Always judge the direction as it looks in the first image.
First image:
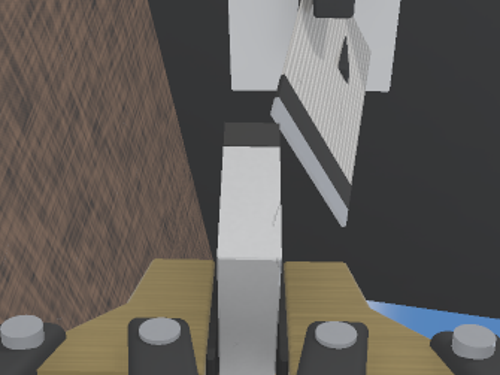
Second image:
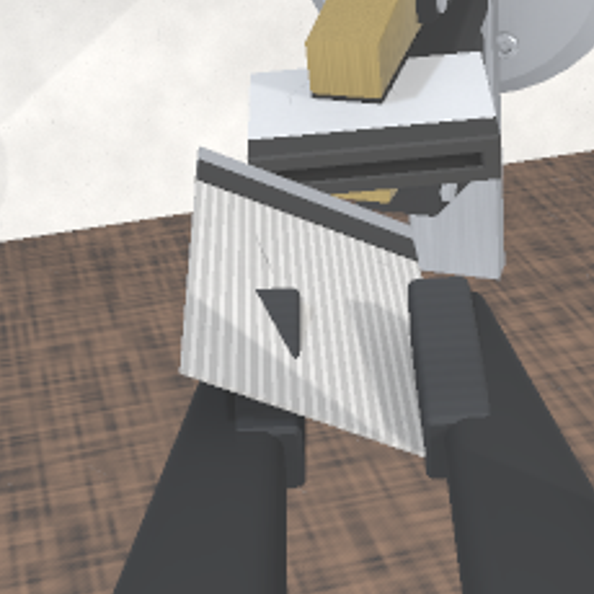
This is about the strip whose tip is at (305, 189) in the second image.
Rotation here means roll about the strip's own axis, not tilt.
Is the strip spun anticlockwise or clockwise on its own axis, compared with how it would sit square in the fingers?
Anticlockwise
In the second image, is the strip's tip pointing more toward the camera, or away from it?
Away
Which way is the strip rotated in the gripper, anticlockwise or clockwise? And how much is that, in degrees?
Anticlockwise, 27°
